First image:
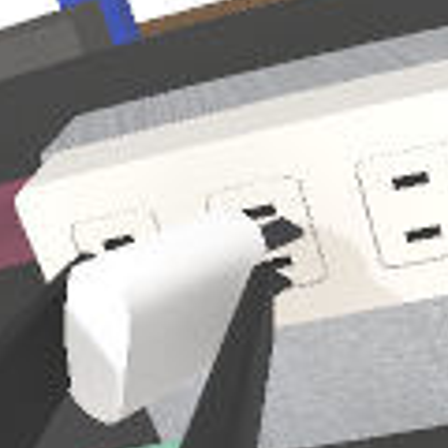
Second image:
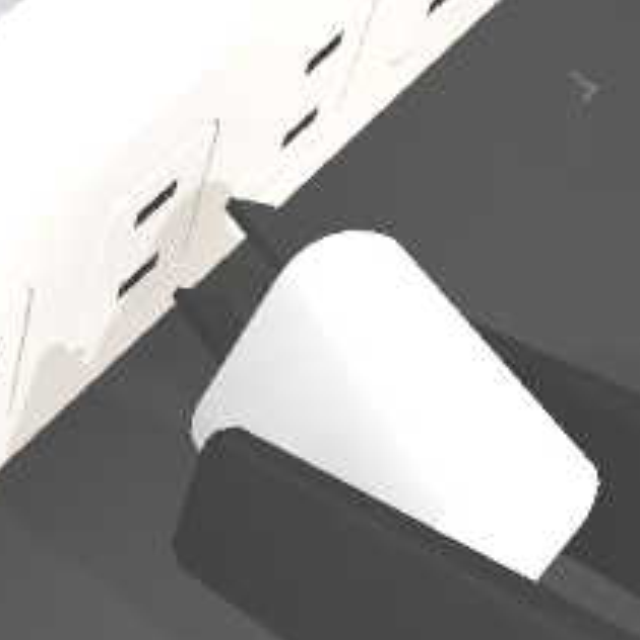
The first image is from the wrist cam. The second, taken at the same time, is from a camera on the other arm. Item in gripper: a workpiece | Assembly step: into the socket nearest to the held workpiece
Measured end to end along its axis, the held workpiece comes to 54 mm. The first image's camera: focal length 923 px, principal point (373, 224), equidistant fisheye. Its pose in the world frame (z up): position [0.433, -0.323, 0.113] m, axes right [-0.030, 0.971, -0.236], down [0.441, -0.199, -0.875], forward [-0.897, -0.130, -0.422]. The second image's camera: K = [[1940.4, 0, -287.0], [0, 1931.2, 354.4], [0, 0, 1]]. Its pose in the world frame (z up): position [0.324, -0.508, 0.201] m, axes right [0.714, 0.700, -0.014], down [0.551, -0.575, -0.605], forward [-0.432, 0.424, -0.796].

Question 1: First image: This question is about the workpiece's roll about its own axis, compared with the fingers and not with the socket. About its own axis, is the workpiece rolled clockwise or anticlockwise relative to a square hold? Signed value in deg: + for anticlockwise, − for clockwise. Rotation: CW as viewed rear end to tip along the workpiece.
-14
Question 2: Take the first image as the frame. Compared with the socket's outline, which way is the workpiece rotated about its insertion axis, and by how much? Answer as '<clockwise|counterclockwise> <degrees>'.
clockwise 28
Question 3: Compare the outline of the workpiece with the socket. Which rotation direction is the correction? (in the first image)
Counterclockwise
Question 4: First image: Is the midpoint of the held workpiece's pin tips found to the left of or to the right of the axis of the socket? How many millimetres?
Right, 5.1 mm
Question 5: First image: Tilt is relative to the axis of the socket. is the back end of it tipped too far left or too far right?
left
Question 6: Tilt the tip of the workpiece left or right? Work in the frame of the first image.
Left
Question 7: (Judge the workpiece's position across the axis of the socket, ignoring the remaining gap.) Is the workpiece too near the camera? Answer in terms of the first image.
Yes
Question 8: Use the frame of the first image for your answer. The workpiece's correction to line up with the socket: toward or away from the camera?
Away
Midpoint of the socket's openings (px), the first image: (267, 238)
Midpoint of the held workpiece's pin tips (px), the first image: (288, 251)
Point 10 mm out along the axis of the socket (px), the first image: (260, 260)
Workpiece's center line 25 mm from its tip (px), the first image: (205, 292)
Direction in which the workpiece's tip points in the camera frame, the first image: [0.56, -0.29, 0.78]
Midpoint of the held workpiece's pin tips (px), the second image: (221, 249)
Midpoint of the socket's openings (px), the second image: (146, 240)
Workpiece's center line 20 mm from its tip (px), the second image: (303, 358)
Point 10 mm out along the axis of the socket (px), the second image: (219, 287)
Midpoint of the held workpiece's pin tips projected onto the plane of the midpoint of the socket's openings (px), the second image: (173, 219)
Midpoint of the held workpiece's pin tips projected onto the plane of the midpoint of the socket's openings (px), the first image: (291, 237)
